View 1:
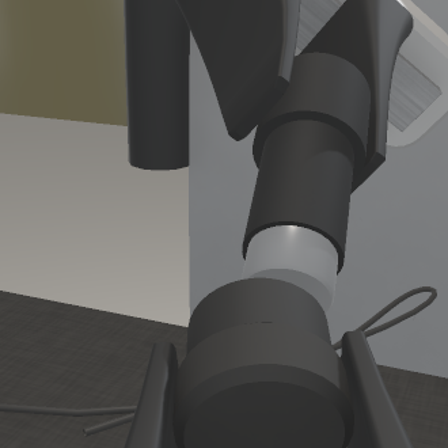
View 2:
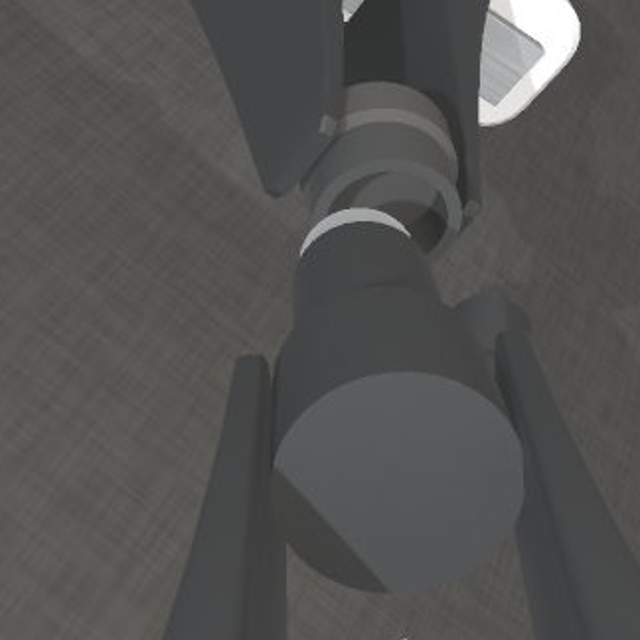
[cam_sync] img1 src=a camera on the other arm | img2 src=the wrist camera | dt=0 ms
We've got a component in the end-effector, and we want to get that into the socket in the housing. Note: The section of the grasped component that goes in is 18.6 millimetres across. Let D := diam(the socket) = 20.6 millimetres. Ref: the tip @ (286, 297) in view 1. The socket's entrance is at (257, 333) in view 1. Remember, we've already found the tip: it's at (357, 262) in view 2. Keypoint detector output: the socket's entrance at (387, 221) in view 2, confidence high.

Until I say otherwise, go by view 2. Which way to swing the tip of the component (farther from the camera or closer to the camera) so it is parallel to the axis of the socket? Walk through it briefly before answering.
If it were straight, the component would be seen about 40° from end-on
It's seen about 22° from end-on
Its tail end leans 40 - 22 = 18° closer to the camera, so its tip points farther from the camera
=> closer
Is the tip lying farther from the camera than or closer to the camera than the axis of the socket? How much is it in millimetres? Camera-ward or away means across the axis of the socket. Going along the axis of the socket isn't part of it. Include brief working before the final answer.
View 2: tip at (357, 262), socket at (387, 221)
View 1: tip at (286, 297), socket at (257, 333)
Let g be the gap along the axis, d the offset away from view 2's camera, and s the offset to the right in view 2
s ≈ -5.7 mm
In view 2 it looks 5.4 mm out along the axis: 0.61 g + 0.79 d + 0.02 s = 5.4
In view 1 it looks 6.7 mm out along the axis: 0.67 g - 0.53 d + 0.52 s = 6.7
Solving: g = 12.4 mm, d = -2.6 mm
=> closer, 2.6 mm
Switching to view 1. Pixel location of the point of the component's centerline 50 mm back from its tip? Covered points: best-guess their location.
(312, 130)
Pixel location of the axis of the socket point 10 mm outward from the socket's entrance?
(255, 298)
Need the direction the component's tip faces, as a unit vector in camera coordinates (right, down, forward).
[-0.16, 0.76, -0.63]
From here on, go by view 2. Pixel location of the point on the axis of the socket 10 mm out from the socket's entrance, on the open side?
(394, 259)
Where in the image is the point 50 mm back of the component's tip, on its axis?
(387, 424)
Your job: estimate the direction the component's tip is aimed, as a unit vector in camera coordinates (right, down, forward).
[-0.05, -0.33, 0.94]
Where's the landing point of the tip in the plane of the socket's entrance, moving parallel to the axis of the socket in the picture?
(351, 214)
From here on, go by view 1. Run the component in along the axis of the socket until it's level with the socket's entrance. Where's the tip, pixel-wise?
(291, 340)
